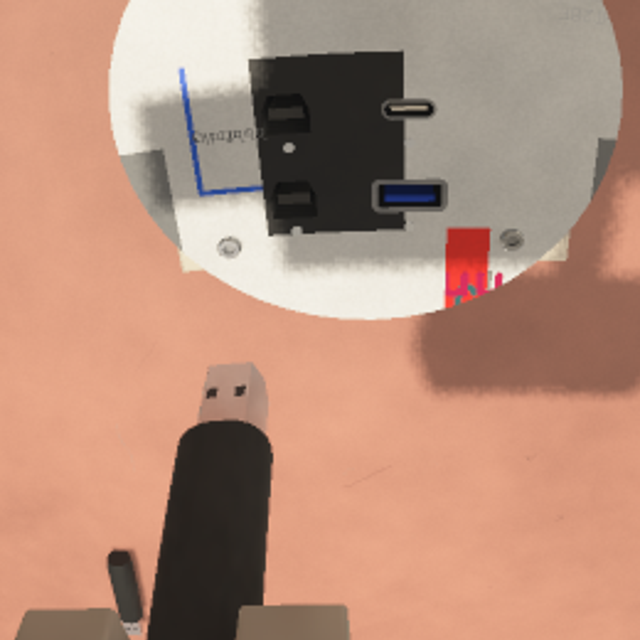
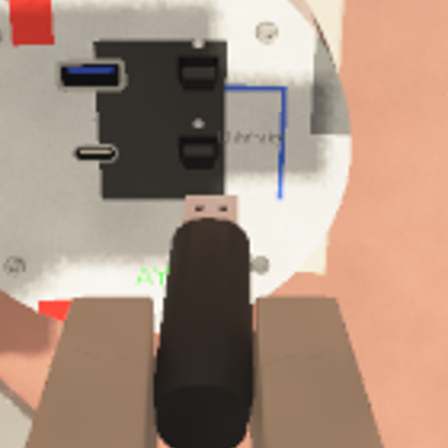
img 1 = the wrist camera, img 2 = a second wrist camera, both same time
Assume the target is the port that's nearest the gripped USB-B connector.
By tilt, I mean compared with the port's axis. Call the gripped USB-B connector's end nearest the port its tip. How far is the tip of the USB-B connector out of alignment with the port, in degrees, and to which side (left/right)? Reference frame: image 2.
2 degrees, right
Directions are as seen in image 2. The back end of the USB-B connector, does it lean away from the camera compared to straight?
No
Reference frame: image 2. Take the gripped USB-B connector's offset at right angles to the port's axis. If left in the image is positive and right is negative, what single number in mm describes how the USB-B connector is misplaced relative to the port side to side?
-2.4 mm
